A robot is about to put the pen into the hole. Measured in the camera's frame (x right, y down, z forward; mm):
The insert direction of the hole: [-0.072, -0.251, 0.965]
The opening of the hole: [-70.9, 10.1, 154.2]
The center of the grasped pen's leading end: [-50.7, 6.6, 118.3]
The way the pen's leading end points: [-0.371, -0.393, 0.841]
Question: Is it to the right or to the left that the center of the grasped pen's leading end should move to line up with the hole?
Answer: Left

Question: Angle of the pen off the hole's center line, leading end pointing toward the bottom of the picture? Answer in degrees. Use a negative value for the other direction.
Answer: -10

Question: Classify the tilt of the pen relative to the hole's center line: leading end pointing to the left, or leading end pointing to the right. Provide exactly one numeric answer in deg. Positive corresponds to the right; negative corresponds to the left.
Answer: -18

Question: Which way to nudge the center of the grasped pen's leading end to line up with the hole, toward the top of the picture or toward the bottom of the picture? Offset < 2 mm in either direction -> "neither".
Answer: Down
